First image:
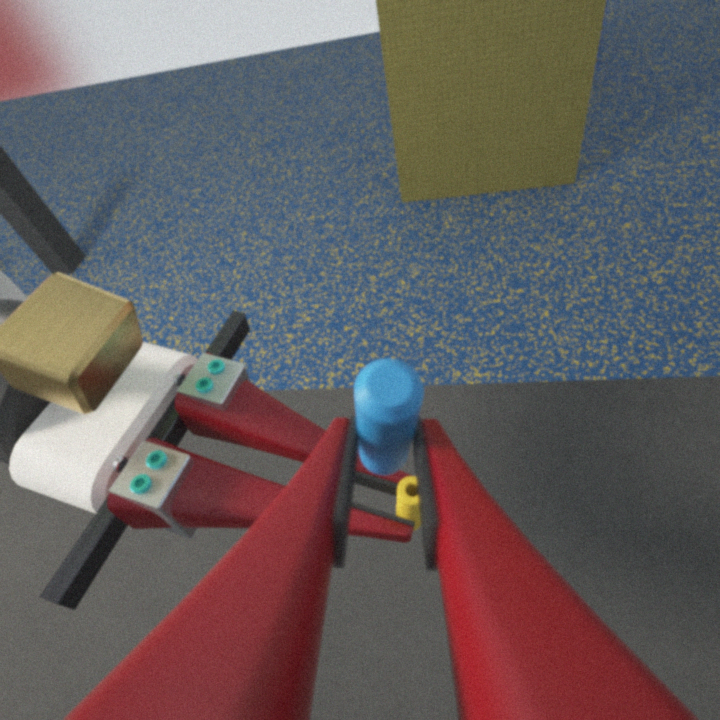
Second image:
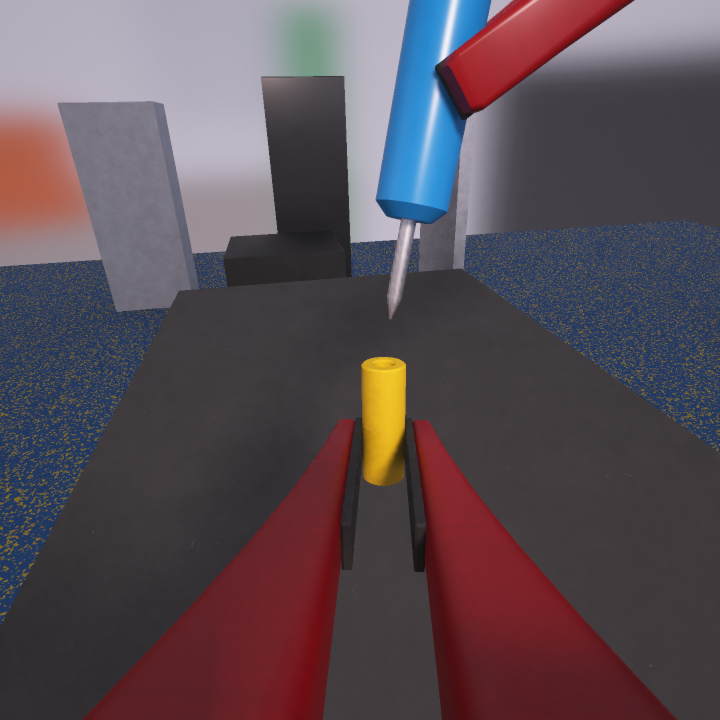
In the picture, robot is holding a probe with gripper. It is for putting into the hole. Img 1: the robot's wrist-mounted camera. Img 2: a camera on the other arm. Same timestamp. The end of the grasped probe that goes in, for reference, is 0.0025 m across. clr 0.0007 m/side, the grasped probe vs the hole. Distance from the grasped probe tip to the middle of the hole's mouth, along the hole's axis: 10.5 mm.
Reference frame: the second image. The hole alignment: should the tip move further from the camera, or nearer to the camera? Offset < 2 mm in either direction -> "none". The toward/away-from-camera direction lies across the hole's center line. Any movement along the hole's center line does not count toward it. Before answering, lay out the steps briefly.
The second image: tip at [390, 319], hole at [383, 363]
The first image: tip at [382, 468], hole at [412, 489]
Let g be the gap along the axis, d the offset away from the second image's camera, and s the offset to the right in the second image
s ≈ 1.1 mm
In the second image it looks 7.2 mm out along the axis: 0.95 g + 0.32 d = 7.2
In the first image it looks -8.7 mm across the axis (right is positive): 0.99 d - 0.14 s = -8.7
Solving: g = 10.5 mm, d = -8.6 mm
So: Further
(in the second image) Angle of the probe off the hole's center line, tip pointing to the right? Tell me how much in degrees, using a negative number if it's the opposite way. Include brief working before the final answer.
Tip at [390, 319]
30 mm back along its center line: [427, 121]
If it were straight, that would be at [391, 114]
The difference has a component of 36.7 px to the right
At about 6.89 px/mm, that's 36.7 / 6.89 = 5.3 mm
Its back end leans asin(5.3 / 30) = 10° that way, so its tip points to the left
So: -10
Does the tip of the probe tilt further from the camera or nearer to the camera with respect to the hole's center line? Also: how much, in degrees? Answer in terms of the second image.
Nearer, 5°
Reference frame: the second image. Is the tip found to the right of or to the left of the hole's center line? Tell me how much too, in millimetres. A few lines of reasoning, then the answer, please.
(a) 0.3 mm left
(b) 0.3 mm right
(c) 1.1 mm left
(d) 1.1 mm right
Tip at [390, 319], hole at [383, 363]
Gap along the axis ≈ 10.5 mm
Pushed straight in, it lands at [389, 379]
Its miss has a component of 6.2 px to the right
Scale that way ≈ 5.57 px/mm
Offset = 6.2 / 5.57 = 1.1 mm
So: d
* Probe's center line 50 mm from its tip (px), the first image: [388, 400]
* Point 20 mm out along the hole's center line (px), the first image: [416, 458]
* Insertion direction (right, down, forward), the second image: [0.01, 0.95, 0.31]
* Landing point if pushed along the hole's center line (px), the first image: [382, 484]
